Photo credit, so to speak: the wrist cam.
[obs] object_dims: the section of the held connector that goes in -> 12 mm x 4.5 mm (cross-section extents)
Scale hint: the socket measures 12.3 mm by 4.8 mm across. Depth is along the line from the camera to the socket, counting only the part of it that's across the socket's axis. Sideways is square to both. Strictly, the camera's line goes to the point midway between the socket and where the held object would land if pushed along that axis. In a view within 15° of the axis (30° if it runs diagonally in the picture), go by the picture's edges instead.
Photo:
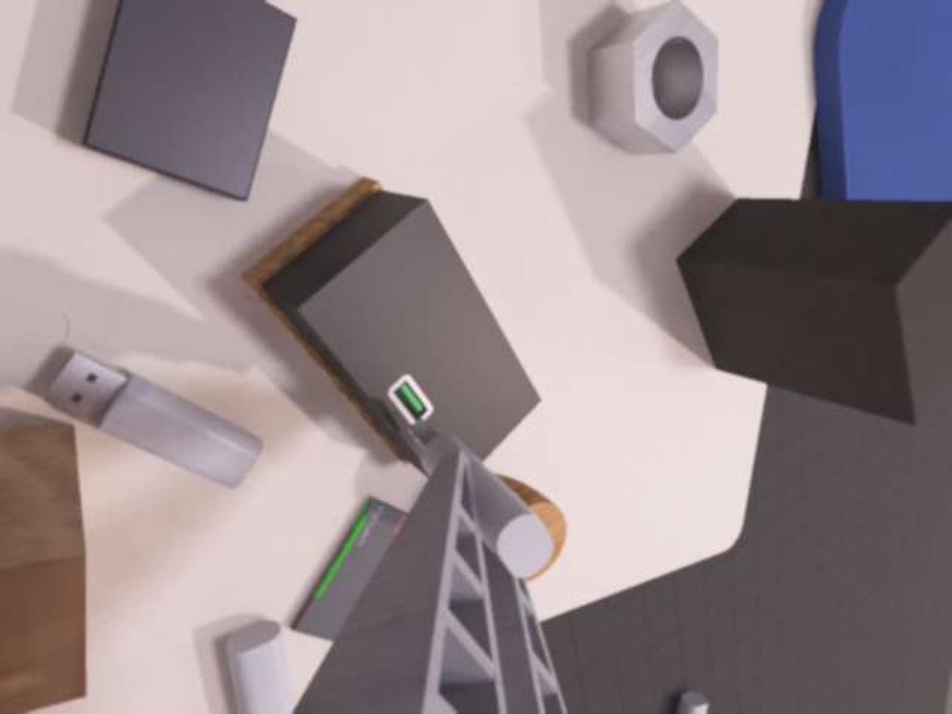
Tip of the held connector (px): (425, 439)
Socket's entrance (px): (411, 401)
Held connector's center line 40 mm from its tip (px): (505, 524)
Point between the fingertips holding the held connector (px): (476, 487)
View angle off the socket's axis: 38°
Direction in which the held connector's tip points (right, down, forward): [-0.46, -0.31, 0.83]
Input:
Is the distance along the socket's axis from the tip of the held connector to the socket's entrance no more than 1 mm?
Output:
No
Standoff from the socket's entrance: 8 mm
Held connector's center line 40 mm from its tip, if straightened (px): (530, 516)
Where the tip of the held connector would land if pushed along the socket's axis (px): (409, 427)
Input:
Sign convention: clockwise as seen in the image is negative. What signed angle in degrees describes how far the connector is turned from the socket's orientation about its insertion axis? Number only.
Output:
-4
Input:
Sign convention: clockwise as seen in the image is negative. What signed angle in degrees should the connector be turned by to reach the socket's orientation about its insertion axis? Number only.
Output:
4
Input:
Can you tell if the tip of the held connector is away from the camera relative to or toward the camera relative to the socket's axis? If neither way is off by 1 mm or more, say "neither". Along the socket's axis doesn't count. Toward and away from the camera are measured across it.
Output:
Away
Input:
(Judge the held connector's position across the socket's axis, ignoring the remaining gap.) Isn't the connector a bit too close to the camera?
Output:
No
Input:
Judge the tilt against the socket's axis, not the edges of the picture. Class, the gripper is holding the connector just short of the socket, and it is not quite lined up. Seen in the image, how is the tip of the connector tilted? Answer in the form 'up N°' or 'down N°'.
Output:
up 6°
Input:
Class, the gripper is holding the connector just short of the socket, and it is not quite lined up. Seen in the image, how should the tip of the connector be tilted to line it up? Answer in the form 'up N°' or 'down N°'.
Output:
down 6°
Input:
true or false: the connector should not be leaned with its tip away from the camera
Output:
true
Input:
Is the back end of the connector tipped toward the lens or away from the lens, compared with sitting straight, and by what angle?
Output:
Toward the lens, 7°
